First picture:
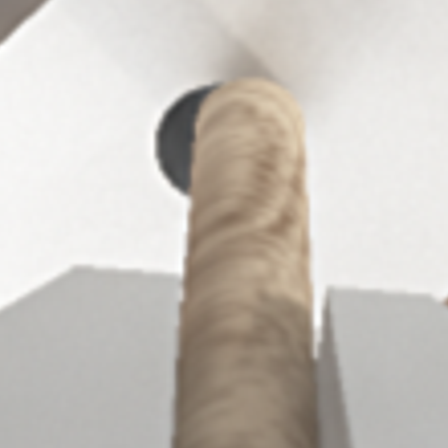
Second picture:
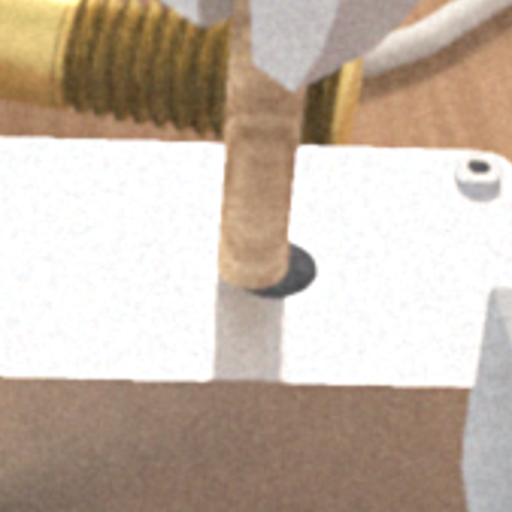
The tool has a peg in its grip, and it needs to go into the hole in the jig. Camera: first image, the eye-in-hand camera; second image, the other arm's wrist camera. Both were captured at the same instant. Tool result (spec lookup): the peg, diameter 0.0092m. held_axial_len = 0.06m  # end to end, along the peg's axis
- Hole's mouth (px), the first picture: (221, 145)
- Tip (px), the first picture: (250, 128)
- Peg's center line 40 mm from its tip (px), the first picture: (244, 406)
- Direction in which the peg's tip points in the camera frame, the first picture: [0.01, -0.30, 0.95]
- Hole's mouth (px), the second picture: (274, 267)
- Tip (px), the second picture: (250, 262)
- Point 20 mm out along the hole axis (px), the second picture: (285, 142)
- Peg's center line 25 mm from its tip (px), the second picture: (264, 105)
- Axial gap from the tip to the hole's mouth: 0.2 mm
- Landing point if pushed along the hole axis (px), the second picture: (250, 264)
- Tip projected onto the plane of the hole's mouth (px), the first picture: (250, 127)
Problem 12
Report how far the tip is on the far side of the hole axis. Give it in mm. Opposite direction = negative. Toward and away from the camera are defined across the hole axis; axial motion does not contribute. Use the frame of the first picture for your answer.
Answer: -1.7
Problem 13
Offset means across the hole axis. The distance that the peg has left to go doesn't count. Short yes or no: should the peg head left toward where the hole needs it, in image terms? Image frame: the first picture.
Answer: Yes
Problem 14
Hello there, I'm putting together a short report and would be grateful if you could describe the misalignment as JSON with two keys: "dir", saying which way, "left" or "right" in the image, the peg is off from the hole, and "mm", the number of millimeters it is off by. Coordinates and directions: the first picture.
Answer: {"dir": "right", "mm": 2.5}
